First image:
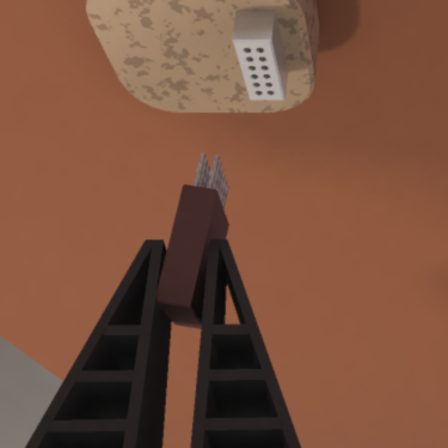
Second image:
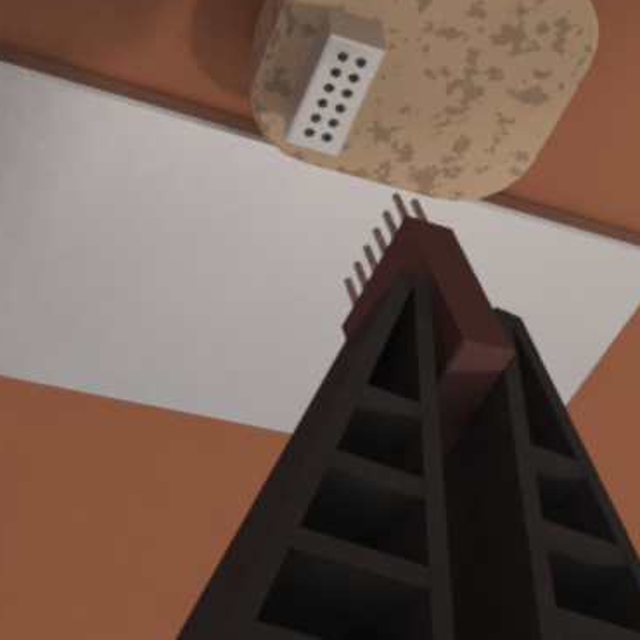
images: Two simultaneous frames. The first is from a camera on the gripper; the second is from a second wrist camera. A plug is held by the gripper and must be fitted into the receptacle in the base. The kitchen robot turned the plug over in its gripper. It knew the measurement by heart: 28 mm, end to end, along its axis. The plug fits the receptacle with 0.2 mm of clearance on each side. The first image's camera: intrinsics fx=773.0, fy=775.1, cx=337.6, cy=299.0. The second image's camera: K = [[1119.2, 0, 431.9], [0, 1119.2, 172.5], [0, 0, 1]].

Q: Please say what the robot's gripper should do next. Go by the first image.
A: Tilt the plug's tail end 5° right and 9° towards the camera, pivoting on its tip. Twist it 6° counterclockwise, as seen from its tail end. Move the plug 5.9 mm right and 0.7 mm away from the camera. Then push it straight in.

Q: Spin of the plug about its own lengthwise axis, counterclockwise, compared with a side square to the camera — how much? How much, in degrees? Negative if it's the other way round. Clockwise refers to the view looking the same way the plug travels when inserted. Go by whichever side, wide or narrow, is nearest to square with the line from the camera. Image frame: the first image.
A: 14
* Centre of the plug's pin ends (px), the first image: (215, 170)
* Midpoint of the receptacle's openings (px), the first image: (259, 72)
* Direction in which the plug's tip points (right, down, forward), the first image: [0.17, -0.95, 0.27]
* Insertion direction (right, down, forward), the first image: [0.06, -0.91, 0.40]
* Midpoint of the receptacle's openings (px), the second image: (334, 99)
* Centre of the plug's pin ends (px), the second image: (380, 242)
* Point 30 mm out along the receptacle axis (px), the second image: (347, 245)
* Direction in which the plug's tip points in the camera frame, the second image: [-0.28, -0.53, 0.80]
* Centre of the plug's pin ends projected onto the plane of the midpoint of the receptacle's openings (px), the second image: (366, 123)
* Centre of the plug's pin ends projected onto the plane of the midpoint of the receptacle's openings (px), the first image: (230, 65)

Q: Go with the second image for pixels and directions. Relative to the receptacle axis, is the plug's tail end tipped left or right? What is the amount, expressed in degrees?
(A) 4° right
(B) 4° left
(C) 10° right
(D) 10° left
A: C
